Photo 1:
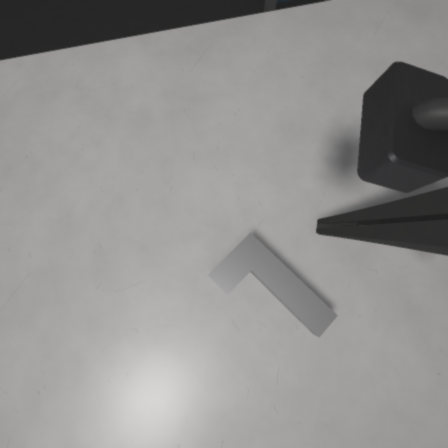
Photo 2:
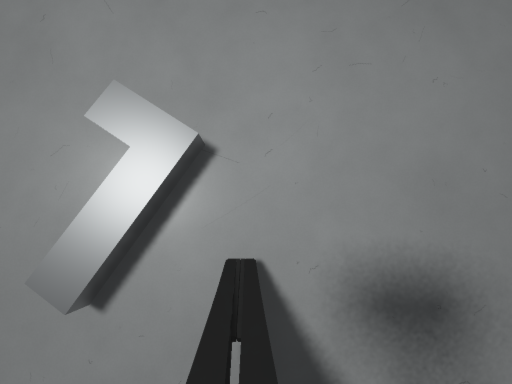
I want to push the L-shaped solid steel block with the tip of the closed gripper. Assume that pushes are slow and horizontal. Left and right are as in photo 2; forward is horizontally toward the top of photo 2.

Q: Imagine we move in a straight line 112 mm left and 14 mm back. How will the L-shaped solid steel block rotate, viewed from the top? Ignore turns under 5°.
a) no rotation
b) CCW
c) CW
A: c

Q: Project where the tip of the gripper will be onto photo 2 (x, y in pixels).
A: (36, 286)

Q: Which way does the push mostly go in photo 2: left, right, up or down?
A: left

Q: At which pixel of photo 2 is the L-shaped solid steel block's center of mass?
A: (125, 185)

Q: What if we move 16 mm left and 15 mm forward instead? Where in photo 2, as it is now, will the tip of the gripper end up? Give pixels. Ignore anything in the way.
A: (213, 232)

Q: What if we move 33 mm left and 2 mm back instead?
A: (180, 265)
